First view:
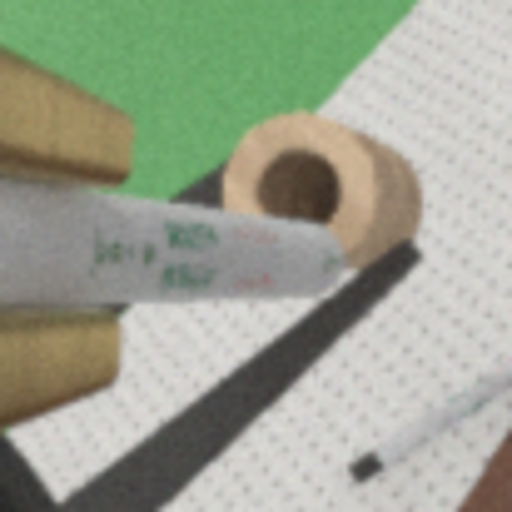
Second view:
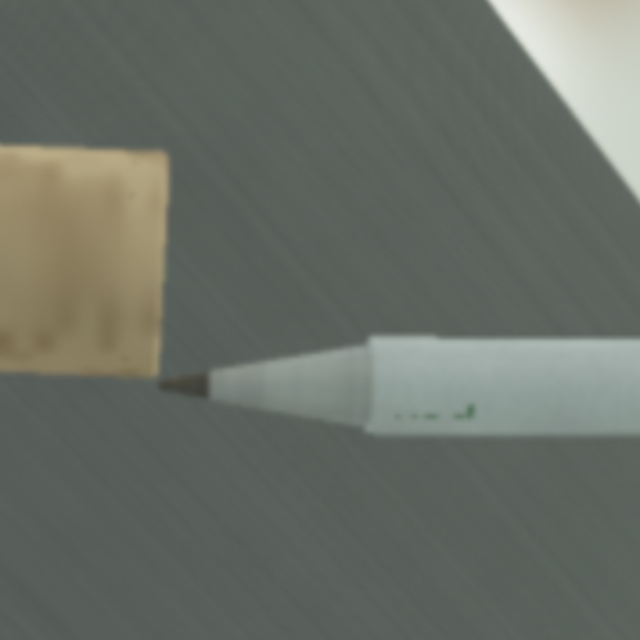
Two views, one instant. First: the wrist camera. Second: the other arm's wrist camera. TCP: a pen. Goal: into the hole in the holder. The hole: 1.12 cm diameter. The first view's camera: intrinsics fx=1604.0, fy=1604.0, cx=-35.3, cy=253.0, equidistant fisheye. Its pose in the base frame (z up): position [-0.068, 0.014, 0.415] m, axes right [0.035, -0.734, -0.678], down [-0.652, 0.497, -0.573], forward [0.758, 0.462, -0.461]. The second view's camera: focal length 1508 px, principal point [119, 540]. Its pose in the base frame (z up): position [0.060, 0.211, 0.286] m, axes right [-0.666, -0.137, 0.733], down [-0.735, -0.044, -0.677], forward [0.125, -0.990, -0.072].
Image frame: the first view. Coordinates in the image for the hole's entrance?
[299, 192]

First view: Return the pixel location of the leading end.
[345, 263]

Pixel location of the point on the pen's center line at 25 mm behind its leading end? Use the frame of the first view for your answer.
[294, 260]

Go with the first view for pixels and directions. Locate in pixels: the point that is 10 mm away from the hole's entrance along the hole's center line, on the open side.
[281, 188]

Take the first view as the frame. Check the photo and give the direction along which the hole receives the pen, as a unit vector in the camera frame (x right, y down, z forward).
[0.41, 0.01, 0.91]

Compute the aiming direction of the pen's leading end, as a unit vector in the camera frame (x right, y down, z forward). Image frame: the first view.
[0.45, 0.02, 0.89]

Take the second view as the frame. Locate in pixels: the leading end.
[159, 385]

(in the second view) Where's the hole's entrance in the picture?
[162, 266]

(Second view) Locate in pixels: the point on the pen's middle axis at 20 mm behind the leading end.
[374, 386]

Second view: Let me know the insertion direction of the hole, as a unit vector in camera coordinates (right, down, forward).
[-1.00, -0.05, 0.01]

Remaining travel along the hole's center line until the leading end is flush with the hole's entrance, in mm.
0.2 mm

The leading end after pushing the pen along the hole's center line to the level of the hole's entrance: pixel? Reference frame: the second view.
[157, 385]

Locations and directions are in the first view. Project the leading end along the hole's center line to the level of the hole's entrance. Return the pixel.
[346, 263]

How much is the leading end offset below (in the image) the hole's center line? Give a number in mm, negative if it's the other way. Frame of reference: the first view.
9.2

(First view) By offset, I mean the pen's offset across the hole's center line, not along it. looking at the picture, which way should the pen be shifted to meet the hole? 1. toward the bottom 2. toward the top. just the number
2

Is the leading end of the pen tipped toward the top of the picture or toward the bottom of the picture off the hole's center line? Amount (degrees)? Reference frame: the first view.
down, 1°

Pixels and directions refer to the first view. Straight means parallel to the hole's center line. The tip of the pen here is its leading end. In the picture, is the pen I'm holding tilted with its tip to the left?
No

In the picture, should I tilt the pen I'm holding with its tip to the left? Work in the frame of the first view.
Yes

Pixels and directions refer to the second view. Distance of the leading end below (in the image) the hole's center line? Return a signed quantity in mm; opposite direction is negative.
11.0
